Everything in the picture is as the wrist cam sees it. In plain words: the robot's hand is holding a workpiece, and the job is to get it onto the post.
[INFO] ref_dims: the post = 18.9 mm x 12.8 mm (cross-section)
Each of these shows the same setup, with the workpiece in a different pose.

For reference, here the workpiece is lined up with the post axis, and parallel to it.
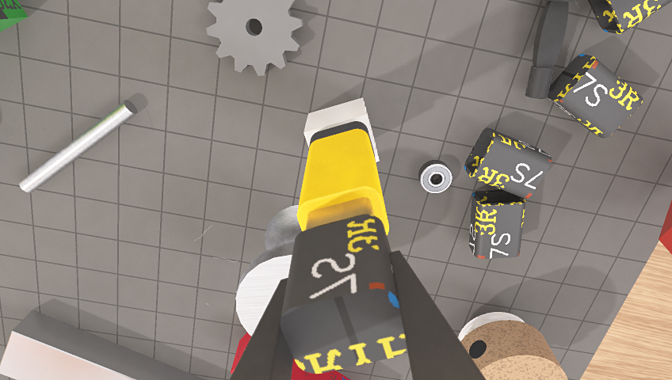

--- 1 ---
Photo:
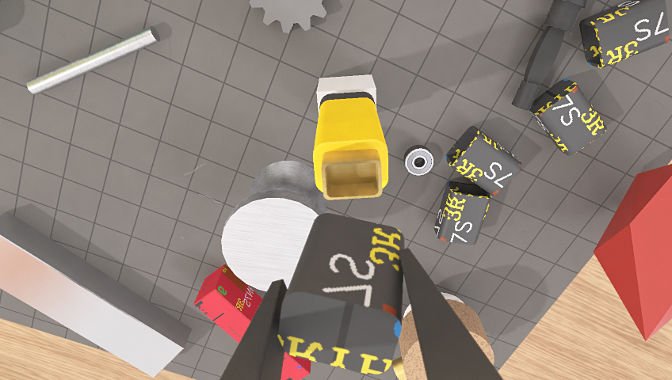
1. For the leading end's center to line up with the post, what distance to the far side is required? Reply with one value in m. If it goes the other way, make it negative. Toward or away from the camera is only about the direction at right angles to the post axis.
-0.0053

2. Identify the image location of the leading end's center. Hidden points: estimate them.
(355, 247)

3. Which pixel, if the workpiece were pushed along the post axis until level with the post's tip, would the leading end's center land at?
(352, 195)

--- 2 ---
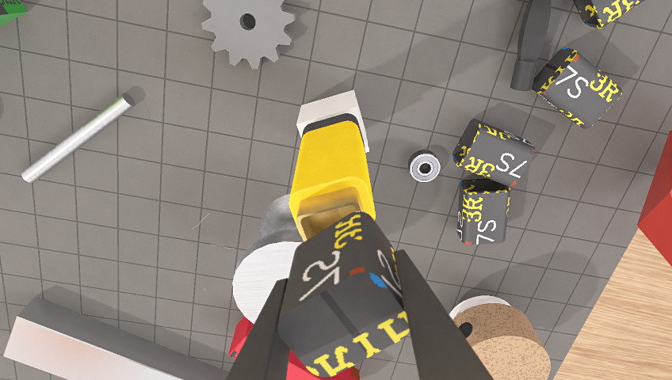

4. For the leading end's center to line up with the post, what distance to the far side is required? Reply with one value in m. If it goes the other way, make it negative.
+0.0003

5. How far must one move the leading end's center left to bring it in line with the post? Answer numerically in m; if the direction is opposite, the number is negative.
+0.0031

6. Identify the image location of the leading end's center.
(344, 254)

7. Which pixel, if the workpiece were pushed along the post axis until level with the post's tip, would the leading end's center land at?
(343, 226)

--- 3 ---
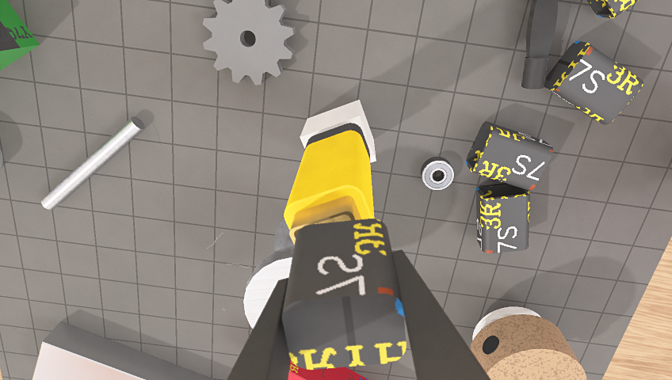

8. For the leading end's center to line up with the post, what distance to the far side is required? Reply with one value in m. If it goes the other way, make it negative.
+0.0017

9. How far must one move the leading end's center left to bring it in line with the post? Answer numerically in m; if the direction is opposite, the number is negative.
+0.0047

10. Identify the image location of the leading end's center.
(343, 250)

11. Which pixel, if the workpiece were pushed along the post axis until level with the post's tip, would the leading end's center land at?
(344, 235)

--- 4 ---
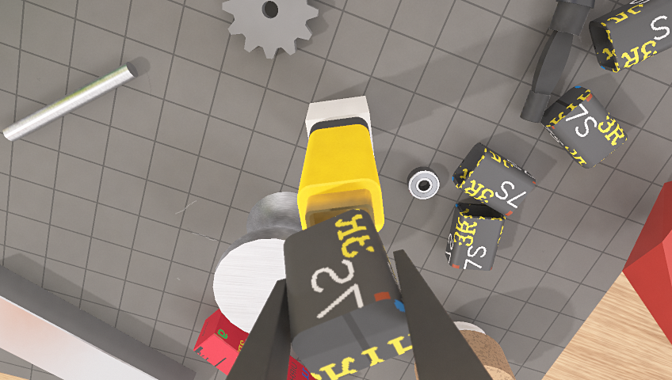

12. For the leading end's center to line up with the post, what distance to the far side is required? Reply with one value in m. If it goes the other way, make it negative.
-0.0002

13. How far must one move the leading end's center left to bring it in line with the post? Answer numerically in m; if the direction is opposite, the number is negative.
-0.0019

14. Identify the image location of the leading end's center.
(333, 246)

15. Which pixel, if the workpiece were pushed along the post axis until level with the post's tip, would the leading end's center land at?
(334, 228)

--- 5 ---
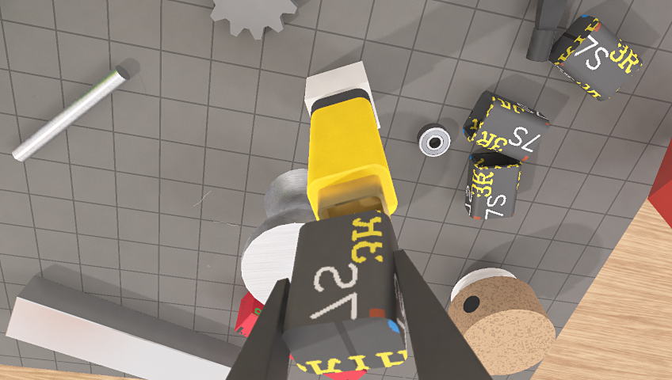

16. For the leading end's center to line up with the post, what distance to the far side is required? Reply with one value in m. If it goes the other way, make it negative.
+0.0006

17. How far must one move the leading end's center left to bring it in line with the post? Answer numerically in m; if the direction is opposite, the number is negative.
-0.0021

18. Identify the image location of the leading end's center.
(349, 240)

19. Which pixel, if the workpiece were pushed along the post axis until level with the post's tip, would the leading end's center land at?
(347, 218)

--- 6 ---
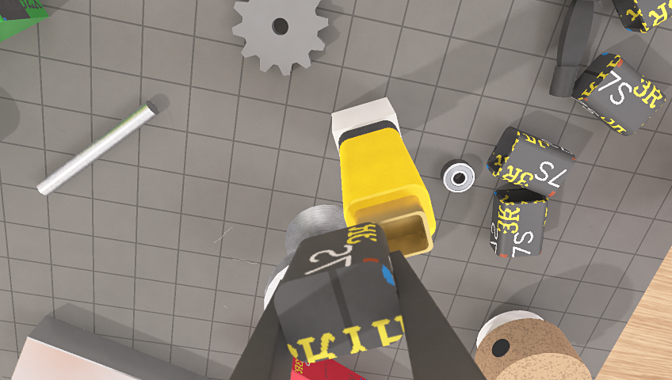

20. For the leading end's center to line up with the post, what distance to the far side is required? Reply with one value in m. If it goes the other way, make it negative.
-0.0014

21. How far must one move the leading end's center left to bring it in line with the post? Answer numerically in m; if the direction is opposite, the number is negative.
-0.0139

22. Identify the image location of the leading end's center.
(345, 261)

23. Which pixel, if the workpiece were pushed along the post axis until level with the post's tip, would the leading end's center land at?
(345, 251)

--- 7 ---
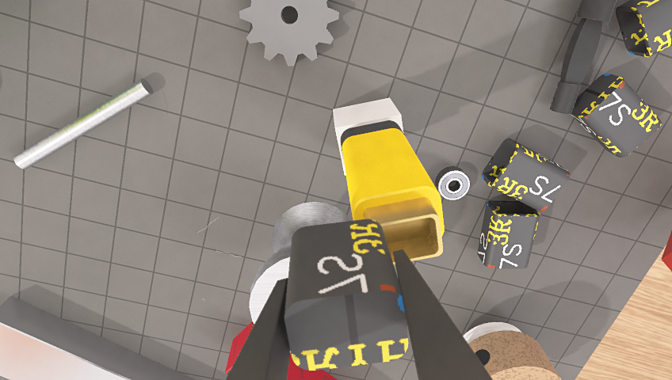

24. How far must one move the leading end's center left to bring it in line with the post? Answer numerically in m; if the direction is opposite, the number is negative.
-0.0174

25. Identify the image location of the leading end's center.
(339, 252)

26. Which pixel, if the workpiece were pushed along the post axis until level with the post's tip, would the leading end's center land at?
(339, 251)
